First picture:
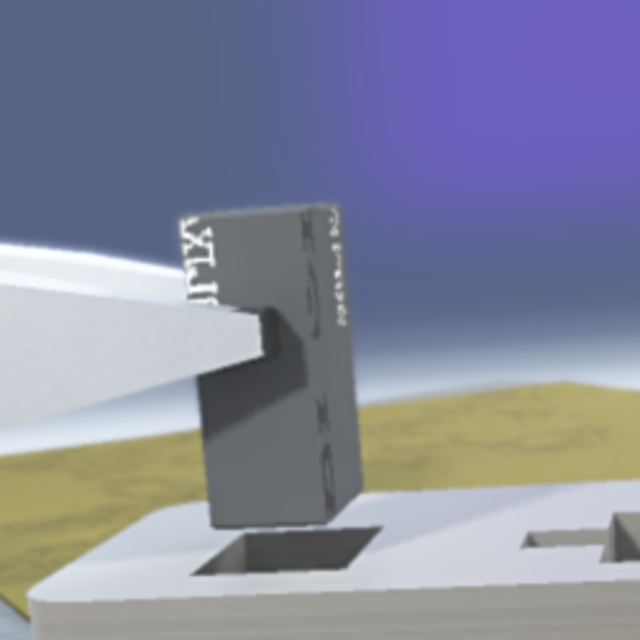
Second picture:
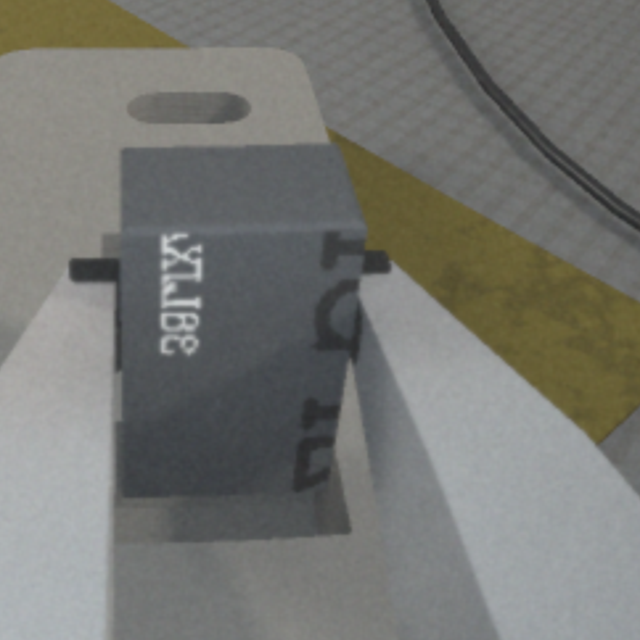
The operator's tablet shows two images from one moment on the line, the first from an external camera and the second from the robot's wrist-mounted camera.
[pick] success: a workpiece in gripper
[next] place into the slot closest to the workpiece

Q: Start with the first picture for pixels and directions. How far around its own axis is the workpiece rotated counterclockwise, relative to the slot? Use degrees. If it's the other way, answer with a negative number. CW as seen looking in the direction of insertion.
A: 0

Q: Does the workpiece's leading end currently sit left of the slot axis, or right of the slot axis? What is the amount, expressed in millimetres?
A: Right, 0.5 mm

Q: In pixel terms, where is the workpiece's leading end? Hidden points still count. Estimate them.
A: (290, 511)

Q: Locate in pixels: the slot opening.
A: (291, 550)

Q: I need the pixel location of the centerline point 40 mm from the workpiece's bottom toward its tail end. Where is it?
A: (266, 240)

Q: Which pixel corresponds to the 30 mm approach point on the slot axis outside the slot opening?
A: (272, 349)

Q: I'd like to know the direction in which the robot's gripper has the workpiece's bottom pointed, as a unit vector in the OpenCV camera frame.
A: [0.07, 0.97, 0.23]

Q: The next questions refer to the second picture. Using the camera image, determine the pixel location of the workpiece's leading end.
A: (221, 450)

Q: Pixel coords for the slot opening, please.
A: (226, 477)

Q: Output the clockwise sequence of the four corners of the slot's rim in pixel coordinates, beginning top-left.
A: (112, 421), (327, 414), (352, 533), (109, 543)

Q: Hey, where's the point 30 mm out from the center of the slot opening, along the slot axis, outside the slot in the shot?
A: (238, 320)

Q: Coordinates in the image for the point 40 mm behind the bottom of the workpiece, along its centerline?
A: (236, 215)

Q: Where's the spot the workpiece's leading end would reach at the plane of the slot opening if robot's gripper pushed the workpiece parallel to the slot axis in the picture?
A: (219, 476)

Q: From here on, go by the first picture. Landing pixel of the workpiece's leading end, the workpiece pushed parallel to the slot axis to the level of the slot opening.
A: (294, 548)

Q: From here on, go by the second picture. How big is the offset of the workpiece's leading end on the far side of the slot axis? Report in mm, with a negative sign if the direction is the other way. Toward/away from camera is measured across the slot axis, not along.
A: 0.1

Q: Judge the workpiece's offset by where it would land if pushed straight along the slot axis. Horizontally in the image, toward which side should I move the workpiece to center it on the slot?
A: The right.

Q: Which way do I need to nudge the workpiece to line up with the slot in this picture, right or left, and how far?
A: Right, 1.0 mm
